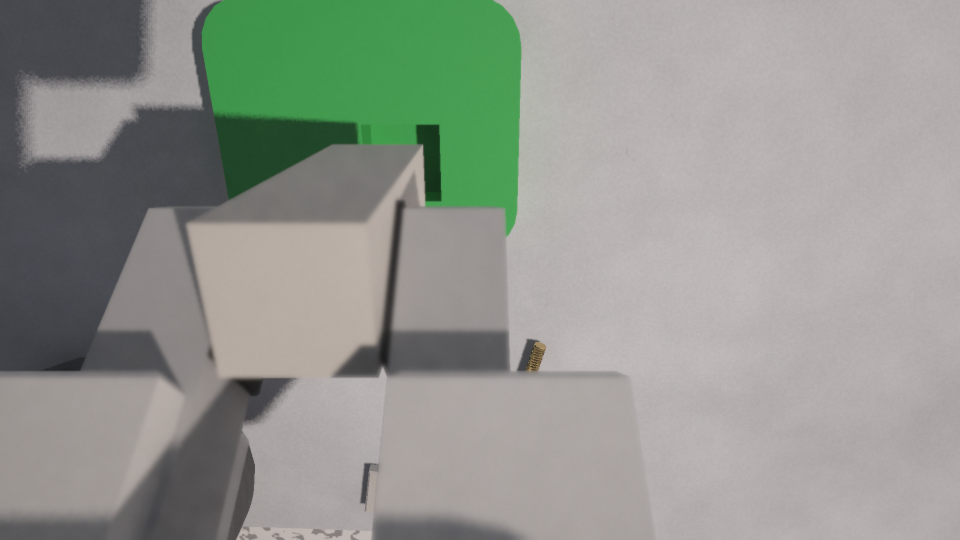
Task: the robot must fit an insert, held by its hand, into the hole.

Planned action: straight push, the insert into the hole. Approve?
Yes. It's lined up and straight, so push it straight in.
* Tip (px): (380, 189)
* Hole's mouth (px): (402, 164)
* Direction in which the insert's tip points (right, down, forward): [0.00, -0.37, 0.93]
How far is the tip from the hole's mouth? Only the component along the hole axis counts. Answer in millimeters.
Hard to tell when looking along the axis: roughly 17 to 32 mm. A look from the side would settle it.
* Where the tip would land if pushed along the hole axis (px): (402, 163)
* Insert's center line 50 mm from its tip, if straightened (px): (297, 290)
